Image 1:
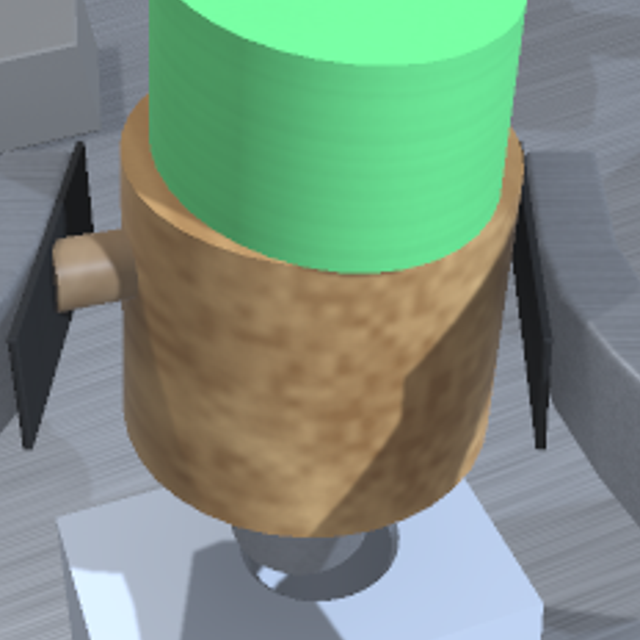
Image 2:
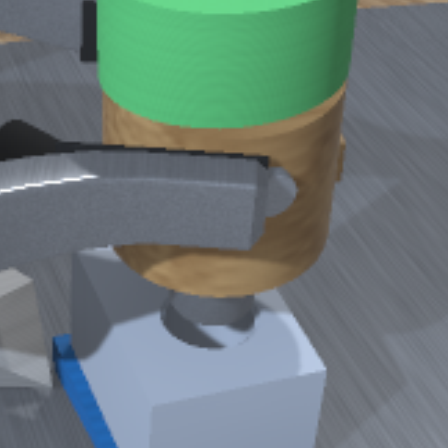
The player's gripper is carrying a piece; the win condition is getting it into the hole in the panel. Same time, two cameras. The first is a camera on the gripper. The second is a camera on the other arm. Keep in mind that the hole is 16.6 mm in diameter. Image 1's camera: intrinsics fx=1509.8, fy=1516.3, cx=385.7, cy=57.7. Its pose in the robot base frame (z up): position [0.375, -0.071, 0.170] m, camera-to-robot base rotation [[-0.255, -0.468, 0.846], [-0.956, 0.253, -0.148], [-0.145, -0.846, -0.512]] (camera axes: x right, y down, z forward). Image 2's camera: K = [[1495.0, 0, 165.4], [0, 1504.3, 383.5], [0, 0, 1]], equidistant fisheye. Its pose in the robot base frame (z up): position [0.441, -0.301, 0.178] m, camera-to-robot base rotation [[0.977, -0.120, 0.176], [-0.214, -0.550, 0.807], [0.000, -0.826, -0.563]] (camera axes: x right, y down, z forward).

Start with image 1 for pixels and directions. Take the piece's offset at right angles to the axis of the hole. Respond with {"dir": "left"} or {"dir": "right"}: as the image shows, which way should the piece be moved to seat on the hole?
{"dir": "right"}
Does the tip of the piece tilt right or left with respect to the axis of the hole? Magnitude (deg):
left, 4°
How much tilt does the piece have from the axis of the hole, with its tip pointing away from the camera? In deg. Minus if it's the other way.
+2
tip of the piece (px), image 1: [299, 523]
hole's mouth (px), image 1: [319, 538]
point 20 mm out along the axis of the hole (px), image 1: [316, 403]
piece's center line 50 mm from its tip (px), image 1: [322, 156]
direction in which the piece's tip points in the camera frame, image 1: [-0.07, 0.87, 0.49]
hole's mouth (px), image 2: [210, 315]
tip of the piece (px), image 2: [211, 297]
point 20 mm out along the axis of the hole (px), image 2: [218, 227]
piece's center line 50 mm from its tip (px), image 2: [224, 71]
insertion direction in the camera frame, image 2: [-0.05, 0.73, 0.68]
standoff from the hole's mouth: 2.4 mm
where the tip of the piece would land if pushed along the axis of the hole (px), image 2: [210, 307]
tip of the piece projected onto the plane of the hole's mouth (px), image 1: [299, 538]
